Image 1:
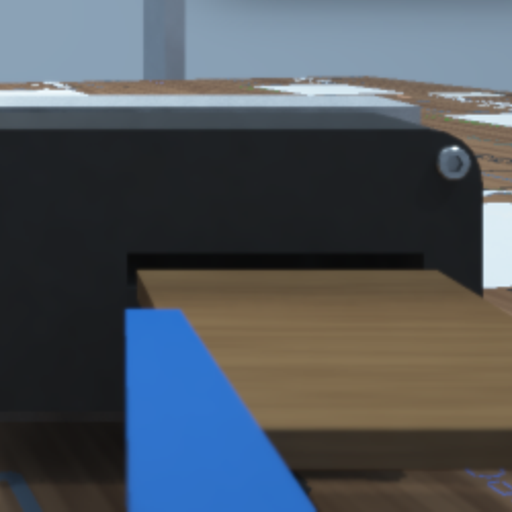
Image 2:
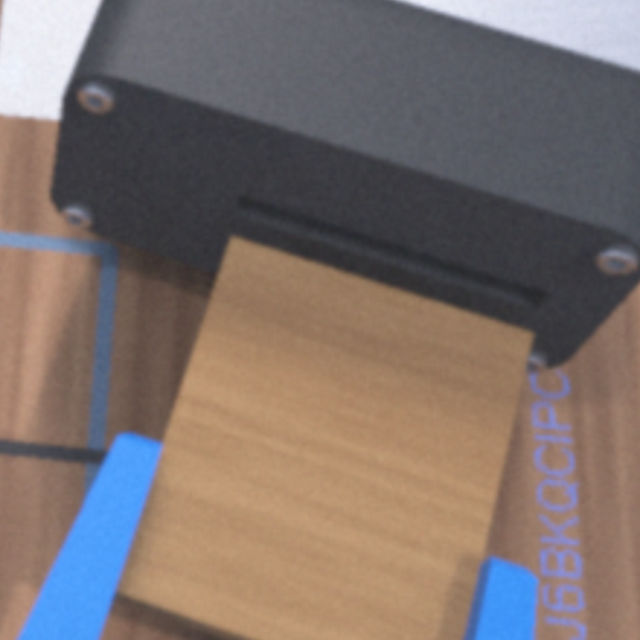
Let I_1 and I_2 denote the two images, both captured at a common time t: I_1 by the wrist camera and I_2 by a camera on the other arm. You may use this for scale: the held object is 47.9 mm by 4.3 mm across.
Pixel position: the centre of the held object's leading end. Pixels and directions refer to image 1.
(287, 283)
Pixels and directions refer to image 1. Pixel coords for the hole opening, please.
(275, 270)
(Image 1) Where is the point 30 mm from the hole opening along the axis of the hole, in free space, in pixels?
(333, 327)
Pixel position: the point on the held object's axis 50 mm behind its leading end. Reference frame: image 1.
(411, 406)
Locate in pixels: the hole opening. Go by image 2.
(388, 252)
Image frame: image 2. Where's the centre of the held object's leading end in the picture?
(377, 289)
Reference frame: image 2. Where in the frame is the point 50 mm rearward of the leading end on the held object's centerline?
(295, 582)
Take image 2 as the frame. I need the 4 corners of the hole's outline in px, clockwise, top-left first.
(240, 195), (549, 293), (536, 309), (233, 213)
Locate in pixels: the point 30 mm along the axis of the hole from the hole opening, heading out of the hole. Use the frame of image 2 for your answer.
(341, 417)
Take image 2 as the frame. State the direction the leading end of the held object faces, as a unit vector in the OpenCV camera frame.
[0.34, -0.85, 0.40]
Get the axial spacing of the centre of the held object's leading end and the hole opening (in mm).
7 mm
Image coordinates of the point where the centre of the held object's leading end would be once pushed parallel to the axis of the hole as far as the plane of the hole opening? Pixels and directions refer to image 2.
(387, 253)
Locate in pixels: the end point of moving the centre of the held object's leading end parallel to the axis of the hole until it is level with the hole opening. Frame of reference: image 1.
(275, 272)
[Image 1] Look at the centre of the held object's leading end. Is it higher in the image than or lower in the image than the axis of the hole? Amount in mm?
0 mm
